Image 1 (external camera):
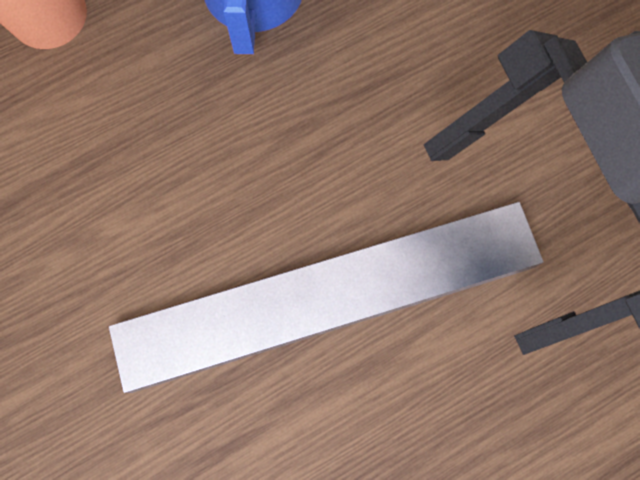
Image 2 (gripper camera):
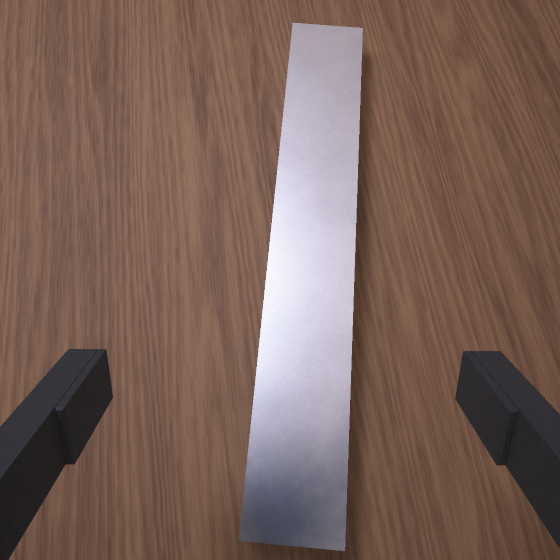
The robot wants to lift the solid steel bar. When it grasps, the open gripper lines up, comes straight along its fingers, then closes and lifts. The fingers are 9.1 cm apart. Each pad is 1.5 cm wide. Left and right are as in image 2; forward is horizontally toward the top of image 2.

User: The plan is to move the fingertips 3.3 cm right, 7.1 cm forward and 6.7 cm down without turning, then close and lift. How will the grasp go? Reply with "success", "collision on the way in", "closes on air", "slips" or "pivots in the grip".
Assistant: success
